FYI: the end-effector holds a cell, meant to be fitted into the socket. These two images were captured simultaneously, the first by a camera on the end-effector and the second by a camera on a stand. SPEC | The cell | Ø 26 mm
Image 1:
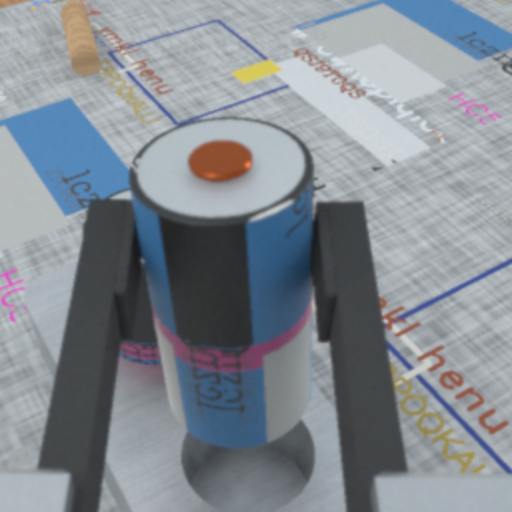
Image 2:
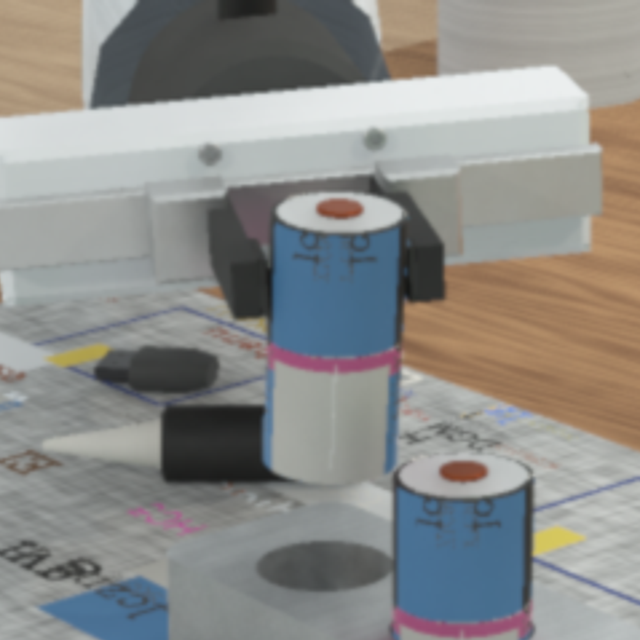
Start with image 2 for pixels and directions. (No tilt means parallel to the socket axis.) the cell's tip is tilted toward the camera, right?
no

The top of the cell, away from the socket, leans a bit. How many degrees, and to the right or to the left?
2° to the right

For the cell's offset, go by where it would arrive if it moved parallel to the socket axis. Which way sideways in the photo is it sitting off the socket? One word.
right

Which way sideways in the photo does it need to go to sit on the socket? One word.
left
